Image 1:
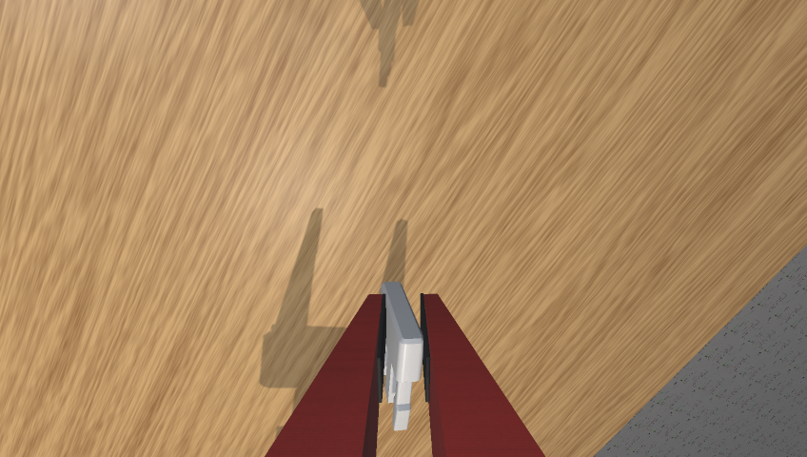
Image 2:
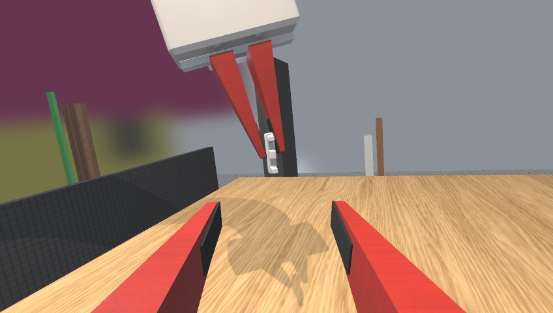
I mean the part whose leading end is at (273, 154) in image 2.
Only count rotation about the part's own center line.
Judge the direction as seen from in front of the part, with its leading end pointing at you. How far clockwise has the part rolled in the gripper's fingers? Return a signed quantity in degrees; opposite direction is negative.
12
